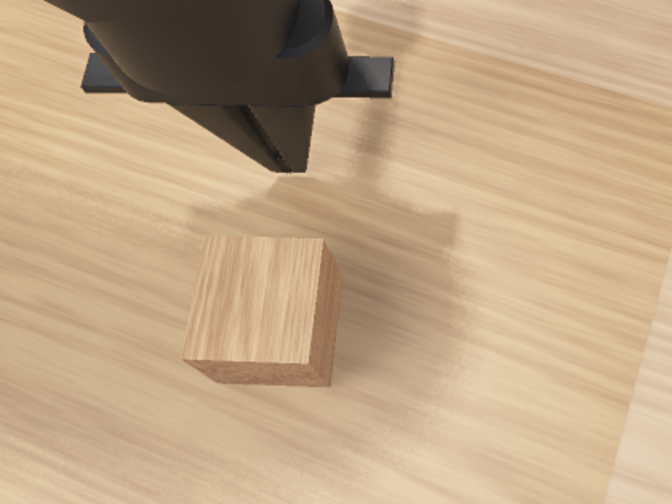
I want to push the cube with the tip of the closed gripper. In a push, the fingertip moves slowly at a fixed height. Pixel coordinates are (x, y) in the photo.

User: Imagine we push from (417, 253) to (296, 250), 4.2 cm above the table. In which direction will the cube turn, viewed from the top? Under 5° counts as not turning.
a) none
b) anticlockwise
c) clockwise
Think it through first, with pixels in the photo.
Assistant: In the photo, it goes mostly left.
The center of mass is at (268, 313). Projected to the push's height, it's at (258, 302).
The push's line passes above the center of mass.
Pushing left, above the center of mass, turns it counterclockwise.
Answer: b
